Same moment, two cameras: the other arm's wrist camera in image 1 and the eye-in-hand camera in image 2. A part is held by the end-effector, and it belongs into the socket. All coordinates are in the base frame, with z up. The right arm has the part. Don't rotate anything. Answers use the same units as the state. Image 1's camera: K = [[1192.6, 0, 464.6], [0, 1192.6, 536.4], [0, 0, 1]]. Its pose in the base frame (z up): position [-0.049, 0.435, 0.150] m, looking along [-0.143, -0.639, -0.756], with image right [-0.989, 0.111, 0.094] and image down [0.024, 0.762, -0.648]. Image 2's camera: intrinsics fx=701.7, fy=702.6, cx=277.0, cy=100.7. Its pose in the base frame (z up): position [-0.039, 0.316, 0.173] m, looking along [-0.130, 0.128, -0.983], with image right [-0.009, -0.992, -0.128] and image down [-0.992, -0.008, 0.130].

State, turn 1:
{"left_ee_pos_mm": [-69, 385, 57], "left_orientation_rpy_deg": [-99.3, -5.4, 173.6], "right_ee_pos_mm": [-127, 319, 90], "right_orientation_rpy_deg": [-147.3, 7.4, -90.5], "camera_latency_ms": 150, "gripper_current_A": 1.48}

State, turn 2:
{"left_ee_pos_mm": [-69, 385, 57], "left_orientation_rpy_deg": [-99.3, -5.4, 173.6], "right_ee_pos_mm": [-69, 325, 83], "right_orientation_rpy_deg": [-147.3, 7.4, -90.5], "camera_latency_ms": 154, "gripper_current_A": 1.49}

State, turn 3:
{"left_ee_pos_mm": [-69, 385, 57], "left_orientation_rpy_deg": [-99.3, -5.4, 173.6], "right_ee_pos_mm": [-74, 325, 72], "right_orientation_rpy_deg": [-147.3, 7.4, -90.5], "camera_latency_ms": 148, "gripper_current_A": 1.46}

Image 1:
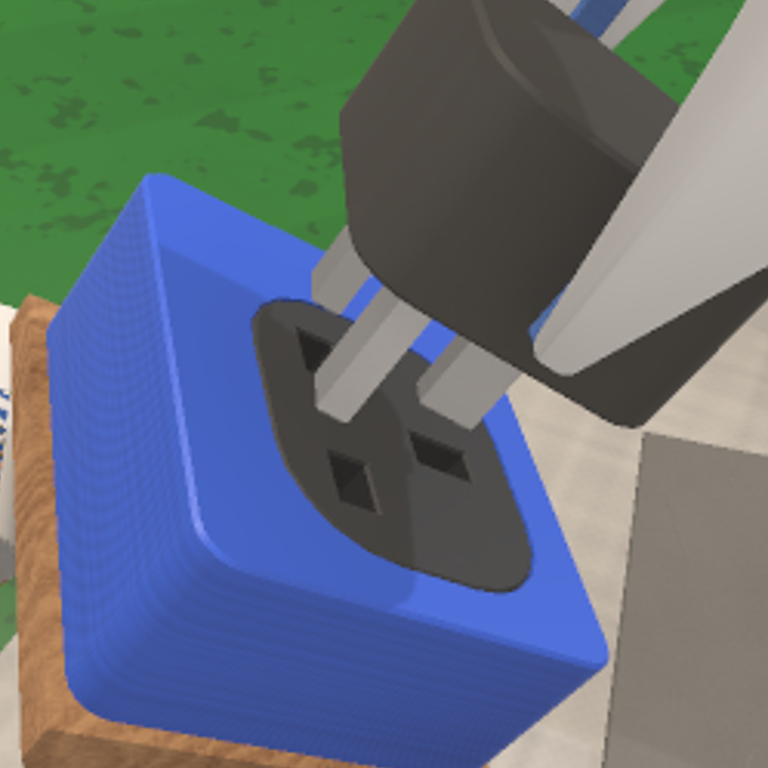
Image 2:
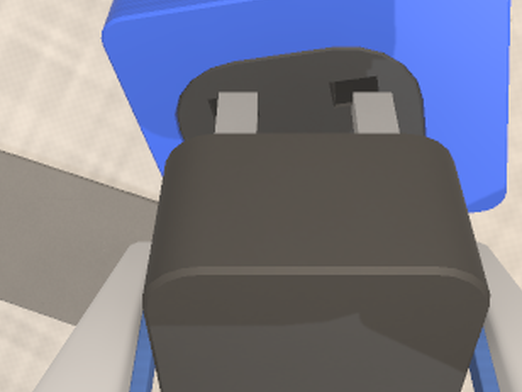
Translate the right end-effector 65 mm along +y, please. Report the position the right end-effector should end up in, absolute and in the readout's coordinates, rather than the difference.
[-74, 390, 72]
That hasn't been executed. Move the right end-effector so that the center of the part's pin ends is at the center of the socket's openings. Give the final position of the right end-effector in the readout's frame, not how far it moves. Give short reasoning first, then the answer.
Now at [-74, 325, 72]
Move by [-1, 1, -9]
x: -74 - 1 = -75
y: 325 + 1 = 326
z: 72 - 9 = 63
Answer: [-75, 326, 63]
